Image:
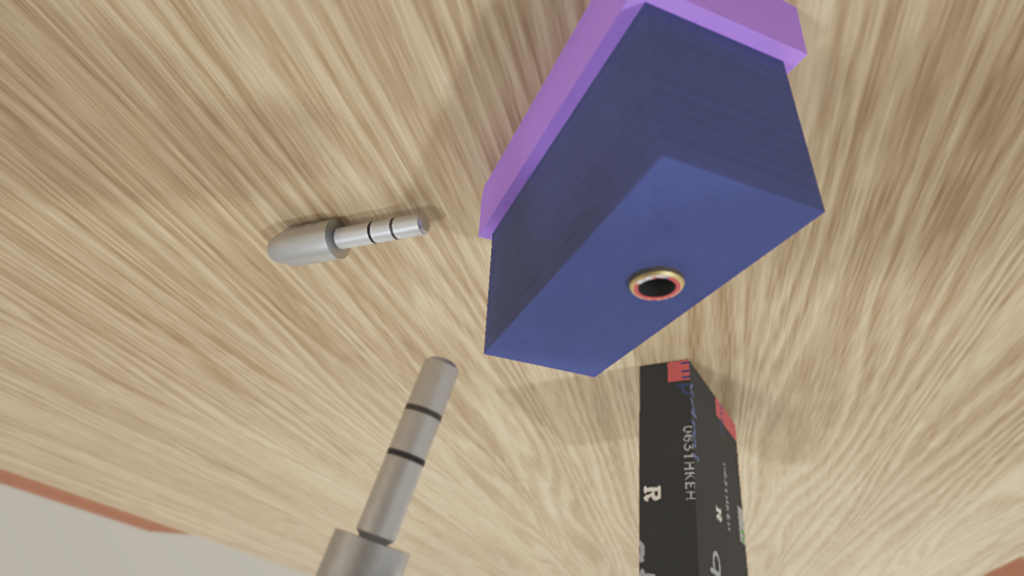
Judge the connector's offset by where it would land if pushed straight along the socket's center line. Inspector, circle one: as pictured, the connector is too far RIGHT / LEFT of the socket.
Left
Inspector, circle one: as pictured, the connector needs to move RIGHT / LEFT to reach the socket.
Right
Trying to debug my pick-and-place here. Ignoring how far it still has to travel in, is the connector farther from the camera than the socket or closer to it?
Farther
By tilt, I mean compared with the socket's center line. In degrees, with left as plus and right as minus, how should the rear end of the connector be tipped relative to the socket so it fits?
-16°
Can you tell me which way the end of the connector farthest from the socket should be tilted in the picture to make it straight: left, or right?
Right
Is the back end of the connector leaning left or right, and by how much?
Left, 16°
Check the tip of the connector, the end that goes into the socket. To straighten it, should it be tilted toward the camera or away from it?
Away from it
